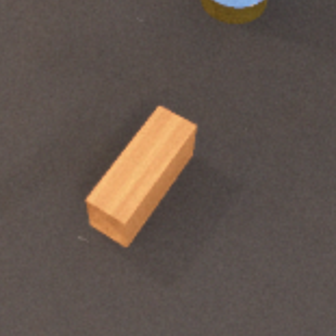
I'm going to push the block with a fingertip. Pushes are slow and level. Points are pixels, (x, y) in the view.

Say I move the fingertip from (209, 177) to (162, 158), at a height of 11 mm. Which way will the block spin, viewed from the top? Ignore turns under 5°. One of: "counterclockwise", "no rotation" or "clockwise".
counterclockwise
